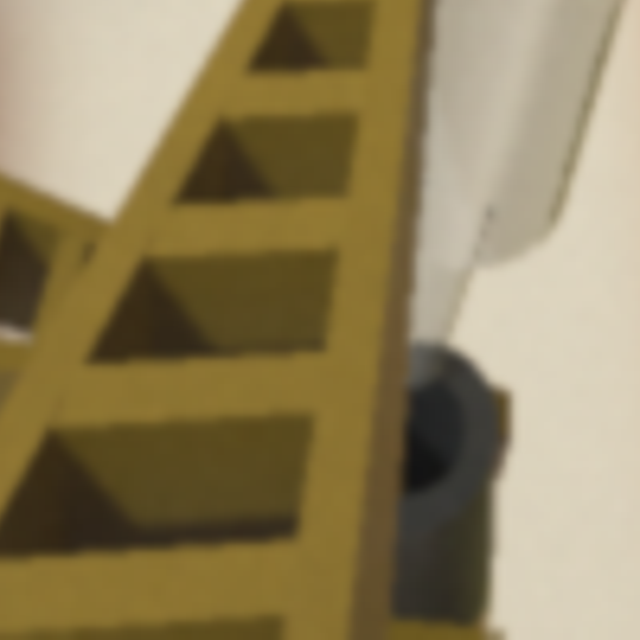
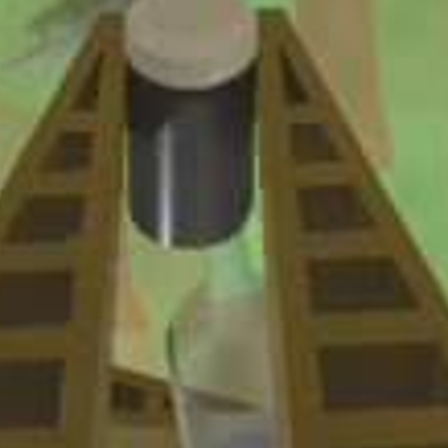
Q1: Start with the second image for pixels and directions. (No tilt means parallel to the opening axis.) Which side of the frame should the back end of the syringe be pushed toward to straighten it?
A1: Left
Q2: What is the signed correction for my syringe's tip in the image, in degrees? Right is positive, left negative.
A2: 5°
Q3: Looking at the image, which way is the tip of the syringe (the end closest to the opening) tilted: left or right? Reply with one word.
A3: left
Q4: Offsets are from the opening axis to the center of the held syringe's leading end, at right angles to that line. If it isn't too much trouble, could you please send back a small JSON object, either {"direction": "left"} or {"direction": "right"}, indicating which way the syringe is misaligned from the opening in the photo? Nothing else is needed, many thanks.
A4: {"direction": "right"}
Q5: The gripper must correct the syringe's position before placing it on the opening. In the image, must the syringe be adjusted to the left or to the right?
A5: To the left
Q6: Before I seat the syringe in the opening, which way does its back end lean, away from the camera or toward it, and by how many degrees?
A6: Away from the camera, by 11 degrees.
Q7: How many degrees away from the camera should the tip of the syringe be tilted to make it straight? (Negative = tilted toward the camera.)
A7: 11°
